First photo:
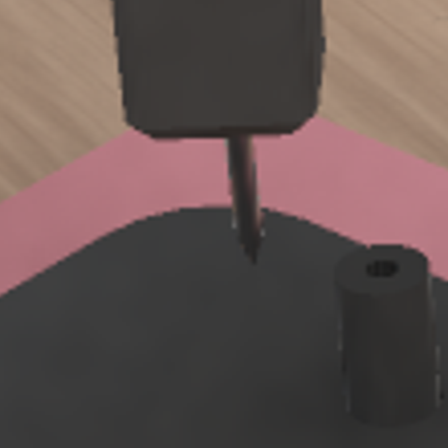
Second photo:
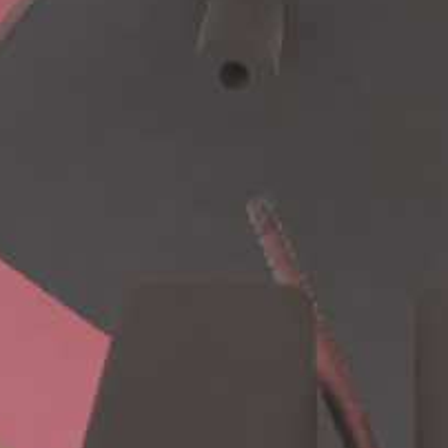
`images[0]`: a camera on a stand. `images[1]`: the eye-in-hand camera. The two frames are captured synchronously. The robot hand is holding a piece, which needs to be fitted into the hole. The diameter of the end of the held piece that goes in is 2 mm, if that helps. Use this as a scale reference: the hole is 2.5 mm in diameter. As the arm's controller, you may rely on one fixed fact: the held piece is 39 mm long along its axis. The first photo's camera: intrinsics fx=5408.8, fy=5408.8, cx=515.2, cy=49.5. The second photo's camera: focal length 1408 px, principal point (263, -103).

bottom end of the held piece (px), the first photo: (253, 262)
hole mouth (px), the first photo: (381, 268)
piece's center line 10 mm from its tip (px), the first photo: (241, 167)
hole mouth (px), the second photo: (233, 75)
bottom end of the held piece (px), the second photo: (251, 186)
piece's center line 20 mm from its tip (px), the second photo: (310, 327)
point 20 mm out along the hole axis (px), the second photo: (208, 207)
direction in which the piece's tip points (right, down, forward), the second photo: [-0.21, -0.29, 0.93]
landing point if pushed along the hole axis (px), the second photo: (252, 175)
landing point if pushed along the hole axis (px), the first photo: (255, 283)

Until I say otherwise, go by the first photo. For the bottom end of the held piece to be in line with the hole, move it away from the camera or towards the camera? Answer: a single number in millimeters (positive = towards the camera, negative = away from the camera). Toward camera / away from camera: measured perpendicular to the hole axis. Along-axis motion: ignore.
0

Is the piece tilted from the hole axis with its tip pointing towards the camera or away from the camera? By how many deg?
16.0° away

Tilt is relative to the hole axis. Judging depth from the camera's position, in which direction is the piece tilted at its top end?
Toward the camera's position

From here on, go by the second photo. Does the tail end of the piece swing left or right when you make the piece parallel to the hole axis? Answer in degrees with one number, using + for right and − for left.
-15.5

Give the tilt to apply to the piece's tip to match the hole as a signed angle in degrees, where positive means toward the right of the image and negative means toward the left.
+15.5°
